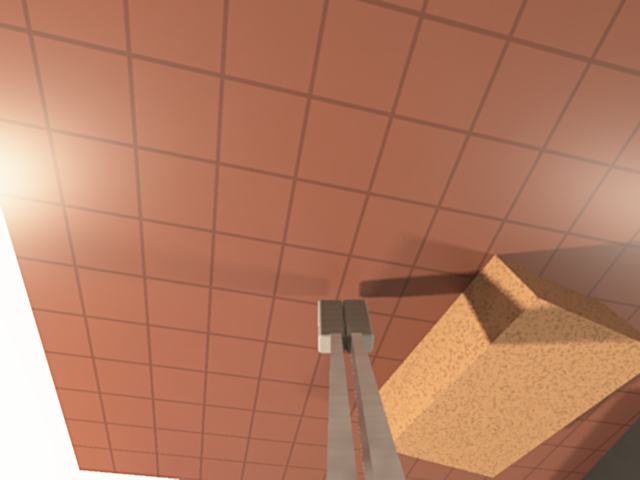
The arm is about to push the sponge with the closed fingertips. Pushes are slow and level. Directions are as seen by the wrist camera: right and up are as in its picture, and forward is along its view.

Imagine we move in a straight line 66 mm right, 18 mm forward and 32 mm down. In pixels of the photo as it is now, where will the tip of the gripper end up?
(481, 367)

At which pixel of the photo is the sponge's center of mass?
(493, 378)

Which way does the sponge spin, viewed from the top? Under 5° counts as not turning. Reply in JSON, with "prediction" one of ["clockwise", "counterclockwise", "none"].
{"prediction": "none"}

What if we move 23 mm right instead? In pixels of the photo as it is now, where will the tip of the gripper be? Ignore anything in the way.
(398, 307)

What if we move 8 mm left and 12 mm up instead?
(321, 278)

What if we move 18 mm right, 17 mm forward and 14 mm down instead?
(377, 329)

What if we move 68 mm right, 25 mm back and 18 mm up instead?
(556, 267)
